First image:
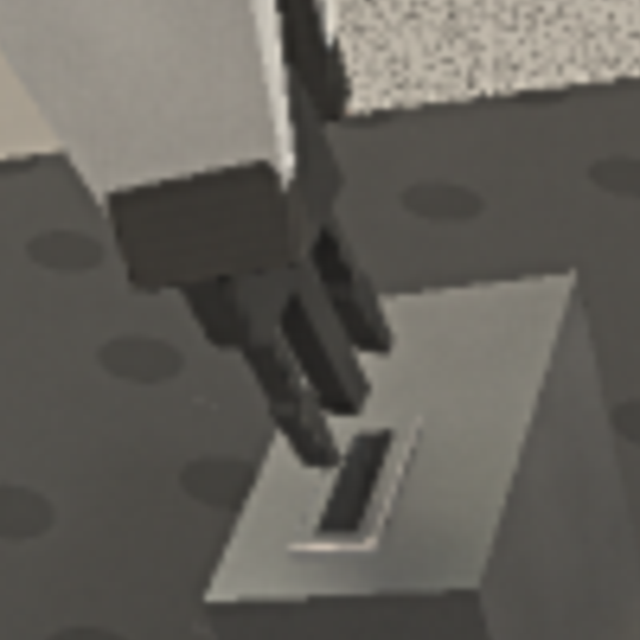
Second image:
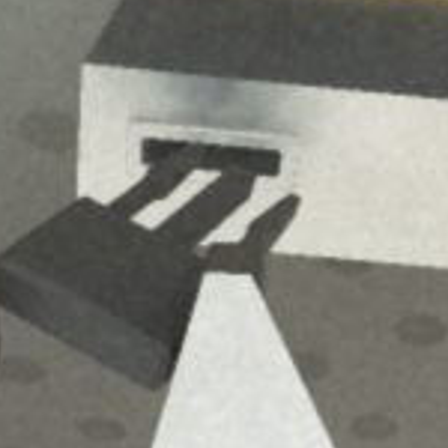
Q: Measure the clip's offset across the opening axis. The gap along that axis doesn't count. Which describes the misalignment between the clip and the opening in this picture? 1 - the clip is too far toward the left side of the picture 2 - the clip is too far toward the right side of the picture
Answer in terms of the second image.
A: 2

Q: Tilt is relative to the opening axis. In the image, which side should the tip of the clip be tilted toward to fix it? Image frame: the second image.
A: Left

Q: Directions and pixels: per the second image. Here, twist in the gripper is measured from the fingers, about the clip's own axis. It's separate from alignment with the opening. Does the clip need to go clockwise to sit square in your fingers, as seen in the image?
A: No

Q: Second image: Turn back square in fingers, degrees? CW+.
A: -19°

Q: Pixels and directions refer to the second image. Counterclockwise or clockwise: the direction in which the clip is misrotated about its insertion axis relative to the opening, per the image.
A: clockwise
